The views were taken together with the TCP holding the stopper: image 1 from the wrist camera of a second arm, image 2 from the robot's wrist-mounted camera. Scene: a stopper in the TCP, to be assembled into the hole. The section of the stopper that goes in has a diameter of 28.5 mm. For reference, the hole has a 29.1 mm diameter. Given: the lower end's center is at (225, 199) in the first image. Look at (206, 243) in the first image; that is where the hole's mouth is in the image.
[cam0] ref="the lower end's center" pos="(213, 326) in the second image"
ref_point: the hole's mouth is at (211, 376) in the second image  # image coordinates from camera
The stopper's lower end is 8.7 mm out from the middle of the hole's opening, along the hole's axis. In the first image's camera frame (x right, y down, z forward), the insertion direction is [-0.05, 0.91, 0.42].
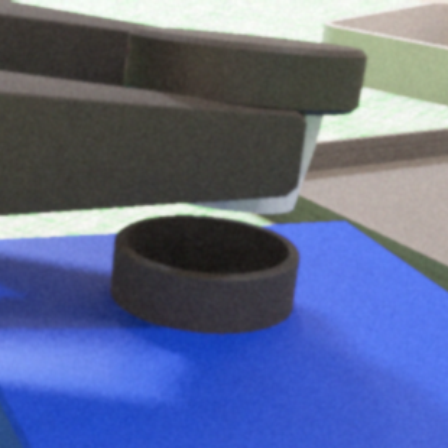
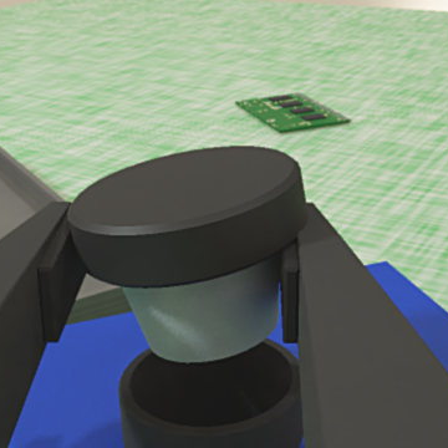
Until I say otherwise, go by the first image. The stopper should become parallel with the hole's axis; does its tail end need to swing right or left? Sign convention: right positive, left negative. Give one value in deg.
-1
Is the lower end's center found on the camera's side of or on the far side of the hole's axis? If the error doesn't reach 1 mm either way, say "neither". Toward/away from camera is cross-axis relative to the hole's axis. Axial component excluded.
neither
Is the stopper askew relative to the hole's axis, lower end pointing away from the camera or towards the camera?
Towards
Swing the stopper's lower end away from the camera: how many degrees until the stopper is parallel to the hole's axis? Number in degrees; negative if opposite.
8
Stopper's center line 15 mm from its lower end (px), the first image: (237, 113)
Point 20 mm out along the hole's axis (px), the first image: (219, 134)
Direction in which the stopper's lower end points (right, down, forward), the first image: [-0.09, 0.95, 0.29]
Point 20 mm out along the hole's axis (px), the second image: (205, 275)
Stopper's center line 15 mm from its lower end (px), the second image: (197, 249)
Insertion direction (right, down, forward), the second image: [0.03, 0.95, 0.31]
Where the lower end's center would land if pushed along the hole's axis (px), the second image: (216, 369)
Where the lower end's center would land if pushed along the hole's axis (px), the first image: (219, 246)
